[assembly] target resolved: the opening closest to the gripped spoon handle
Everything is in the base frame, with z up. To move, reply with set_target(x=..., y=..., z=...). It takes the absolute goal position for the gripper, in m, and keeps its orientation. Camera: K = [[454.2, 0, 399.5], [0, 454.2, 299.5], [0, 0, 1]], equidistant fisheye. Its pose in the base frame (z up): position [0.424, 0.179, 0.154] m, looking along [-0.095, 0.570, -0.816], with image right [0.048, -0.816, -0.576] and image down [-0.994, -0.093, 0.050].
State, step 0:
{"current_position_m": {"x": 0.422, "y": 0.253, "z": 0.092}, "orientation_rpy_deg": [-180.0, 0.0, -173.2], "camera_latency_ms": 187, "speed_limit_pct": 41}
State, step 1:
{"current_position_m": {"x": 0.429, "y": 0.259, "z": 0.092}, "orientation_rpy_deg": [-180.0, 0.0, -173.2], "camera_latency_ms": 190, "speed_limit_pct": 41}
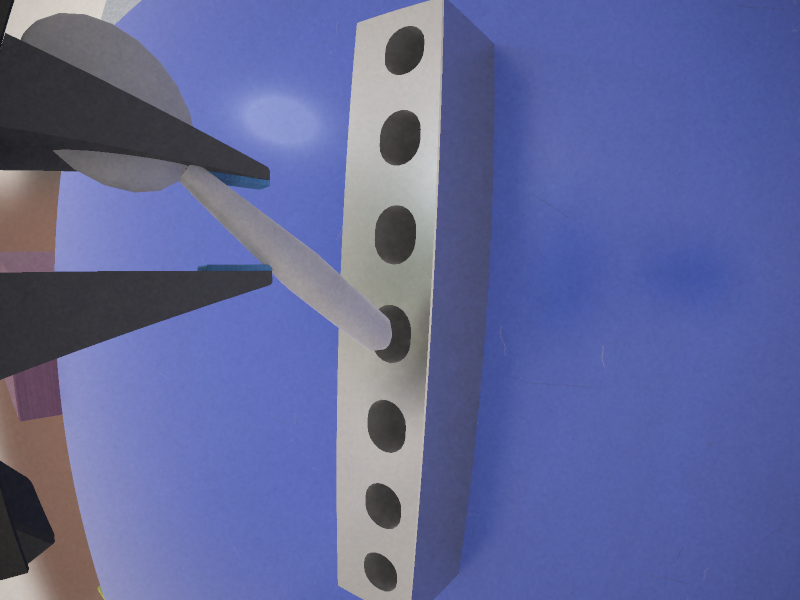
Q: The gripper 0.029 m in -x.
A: set_target(x=0.400, y=0.259, z=0.092)
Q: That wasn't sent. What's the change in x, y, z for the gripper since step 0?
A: {"x": 0.007, "y": 0.006, "z": 0.000}
